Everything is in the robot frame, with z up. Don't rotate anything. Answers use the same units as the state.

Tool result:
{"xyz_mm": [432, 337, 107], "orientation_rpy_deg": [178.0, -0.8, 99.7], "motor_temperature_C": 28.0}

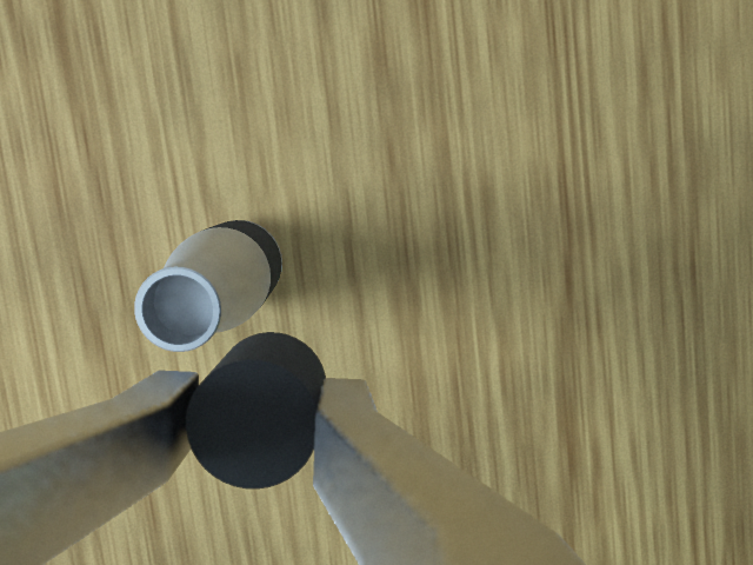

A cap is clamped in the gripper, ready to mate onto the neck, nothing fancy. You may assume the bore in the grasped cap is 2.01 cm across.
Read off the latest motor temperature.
28.0 C
